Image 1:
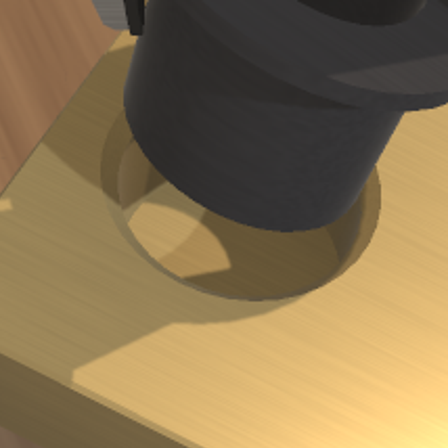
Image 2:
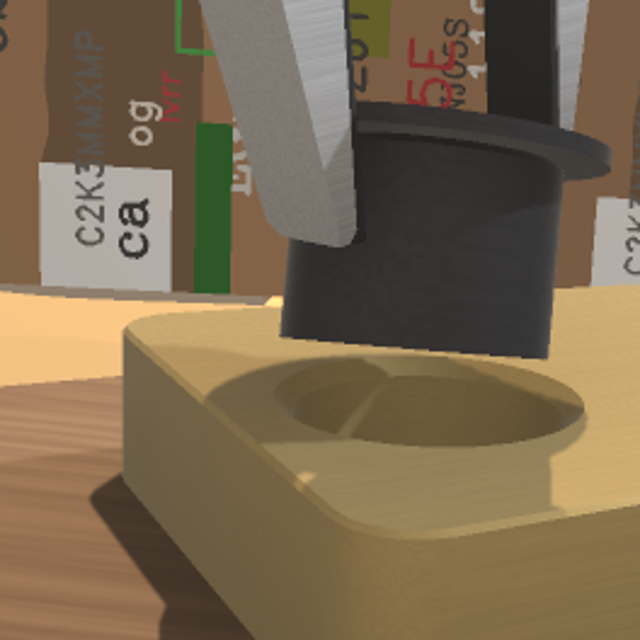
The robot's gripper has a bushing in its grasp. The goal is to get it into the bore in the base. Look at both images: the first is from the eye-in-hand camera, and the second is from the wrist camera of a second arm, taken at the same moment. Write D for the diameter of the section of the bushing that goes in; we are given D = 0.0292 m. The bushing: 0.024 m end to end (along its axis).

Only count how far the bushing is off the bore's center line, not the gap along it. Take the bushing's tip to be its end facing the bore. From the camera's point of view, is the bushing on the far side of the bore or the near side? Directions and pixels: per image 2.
The far side
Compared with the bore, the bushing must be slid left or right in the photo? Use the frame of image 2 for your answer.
Right
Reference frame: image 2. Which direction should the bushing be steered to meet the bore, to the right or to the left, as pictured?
It should be steered to the right.
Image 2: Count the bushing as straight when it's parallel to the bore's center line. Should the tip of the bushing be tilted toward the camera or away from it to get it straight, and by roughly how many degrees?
Away from the camera, 15°
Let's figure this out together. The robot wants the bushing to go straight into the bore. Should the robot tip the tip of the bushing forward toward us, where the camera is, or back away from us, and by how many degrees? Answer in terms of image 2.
Back away from us, 15 degrees.
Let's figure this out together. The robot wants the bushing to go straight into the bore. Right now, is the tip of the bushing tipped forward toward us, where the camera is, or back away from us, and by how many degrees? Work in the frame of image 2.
Forward toward us, 15 degrees.
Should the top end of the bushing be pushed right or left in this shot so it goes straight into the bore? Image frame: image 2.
Left.
